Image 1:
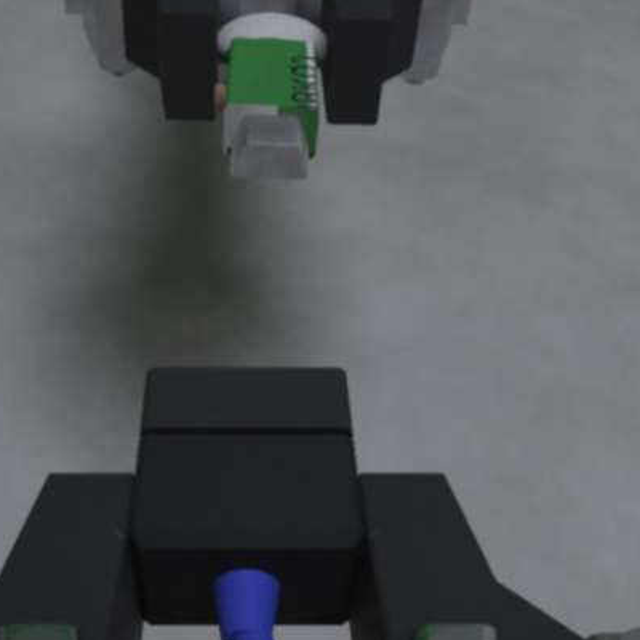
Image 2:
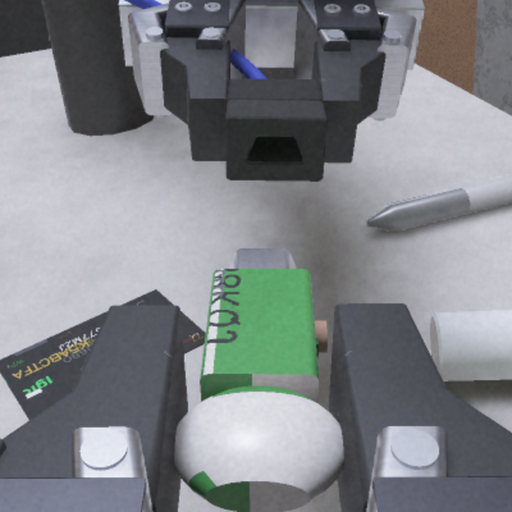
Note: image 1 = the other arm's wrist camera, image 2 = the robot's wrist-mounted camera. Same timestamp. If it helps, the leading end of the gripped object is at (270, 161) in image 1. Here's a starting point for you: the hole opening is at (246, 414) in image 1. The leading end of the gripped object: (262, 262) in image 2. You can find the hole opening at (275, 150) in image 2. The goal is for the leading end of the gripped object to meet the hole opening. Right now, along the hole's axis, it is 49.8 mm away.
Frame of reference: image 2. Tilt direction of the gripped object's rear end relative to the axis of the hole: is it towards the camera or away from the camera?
towards
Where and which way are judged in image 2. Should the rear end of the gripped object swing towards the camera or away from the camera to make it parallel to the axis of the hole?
away
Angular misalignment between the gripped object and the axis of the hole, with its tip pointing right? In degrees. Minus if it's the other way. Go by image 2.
1
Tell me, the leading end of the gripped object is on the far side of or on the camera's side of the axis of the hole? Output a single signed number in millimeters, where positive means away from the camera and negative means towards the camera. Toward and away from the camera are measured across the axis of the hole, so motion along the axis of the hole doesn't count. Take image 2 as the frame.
-4.8
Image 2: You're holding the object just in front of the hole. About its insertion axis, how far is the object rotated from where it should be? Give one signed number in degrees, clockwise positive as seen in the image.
-2°
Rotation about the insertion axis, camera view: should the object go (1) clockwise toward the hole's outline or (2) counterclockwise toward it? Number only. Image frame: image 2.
1
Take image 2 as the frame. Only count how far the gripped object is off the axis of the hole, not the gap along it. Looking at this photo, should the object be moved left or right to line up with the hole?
It should be moved right.
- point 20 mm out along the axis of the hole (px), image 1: (246, 307)
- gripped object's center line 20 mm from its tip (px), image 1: (271, 97)
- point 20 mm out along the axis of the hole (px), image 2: (278, 195)
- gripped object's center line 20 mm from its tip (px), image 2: (260, 342)
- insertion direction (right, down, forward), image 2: [0.01, -0.52, 0.85]
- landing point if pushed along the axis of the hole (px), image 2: (259, 132)
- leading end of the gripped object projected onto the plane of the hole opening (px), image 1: (278, 387)
